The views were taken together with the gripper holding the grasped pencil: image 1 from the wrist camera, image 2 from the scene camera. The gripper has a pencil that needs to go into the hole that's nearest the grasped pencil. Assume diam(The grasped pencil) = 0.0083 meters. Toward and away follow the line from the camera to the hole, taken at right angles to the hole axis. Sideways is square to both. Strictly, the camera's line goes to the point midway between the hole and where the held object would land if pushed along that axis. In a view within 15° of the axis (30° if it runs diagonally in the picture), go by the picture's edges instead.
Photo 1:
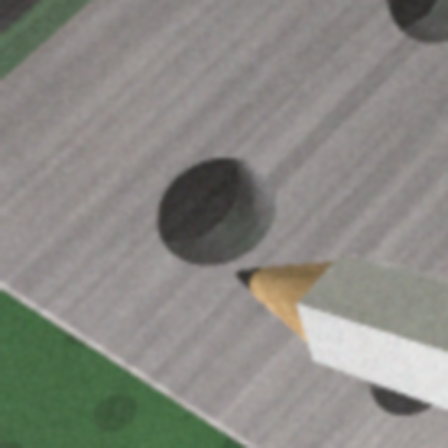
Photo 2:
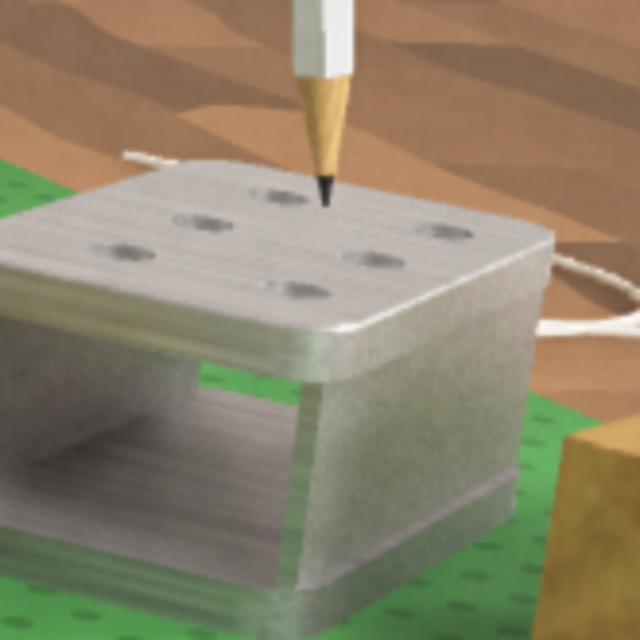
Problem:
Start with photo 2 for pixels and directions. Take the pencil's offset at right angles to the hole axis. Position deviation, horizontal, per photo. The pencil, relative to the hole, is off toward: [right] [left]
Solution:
Right
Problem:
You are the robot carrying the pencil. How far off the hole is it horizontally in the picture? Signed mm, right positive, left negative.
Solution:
+2 mm
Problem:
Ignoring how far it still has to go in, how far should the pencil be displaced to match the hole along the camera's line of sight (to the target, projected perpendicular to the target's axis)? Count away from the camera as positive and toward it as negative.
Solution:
+3 mm
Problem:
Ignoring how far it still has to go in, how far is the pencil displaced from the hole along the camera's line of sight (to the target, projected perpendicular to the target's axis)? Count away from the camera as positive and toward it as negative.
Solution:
-3 mm
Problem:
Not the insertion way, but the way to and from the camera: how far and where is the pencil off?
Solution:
3 mm too close to the camera
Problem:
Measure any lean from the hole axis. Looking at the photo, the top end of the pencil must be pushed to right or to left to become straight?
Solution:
right
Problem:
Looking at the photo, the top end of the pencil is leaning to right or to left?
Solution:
left
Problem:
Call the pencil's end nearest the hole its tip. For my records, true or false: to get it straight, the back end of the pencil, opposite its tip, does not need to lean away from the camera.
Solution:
False
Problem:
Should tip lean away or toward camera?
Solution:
toward
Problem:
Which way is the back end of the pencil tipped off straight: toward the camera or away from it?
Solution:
The back end is tipped toward the camera.
